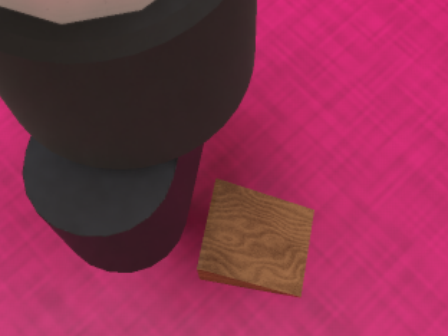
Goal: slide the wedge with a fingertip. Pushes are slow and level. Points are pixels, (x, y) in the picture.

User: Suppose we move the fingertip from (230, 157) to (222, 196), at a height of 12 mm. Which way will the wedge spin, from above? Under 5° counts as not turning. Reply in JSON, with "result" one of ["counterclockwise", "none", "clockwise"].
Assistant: {"result": "counterclockwise"}
